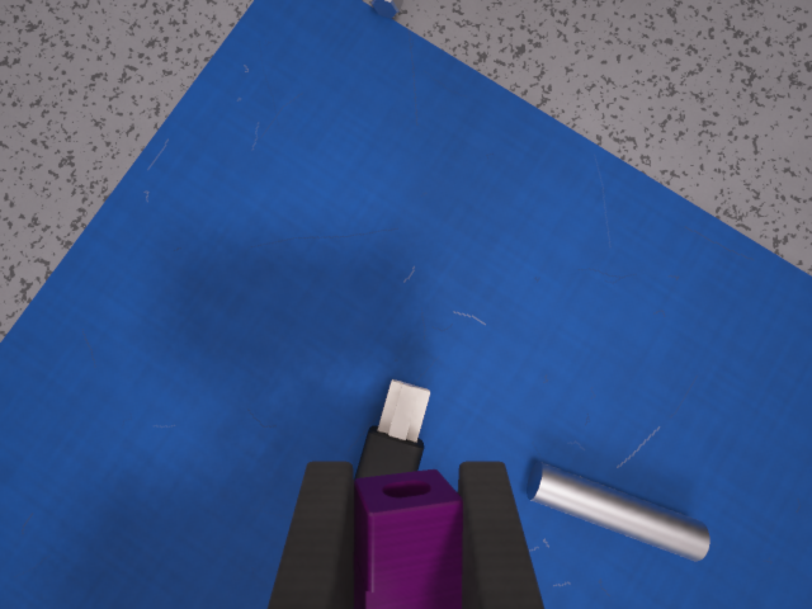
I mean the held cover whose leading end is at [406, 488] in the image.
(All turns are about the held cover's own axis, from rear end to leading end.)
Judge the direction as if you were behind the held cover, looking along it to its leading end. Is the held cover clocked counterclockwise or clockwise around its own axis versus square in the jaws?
clockwise
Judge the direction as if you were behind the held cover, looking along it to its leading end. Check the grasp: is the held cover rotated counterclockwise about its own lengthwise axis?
no
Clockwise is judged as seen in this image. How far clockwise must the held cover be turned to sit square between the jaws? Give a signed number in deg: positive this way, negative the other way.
17
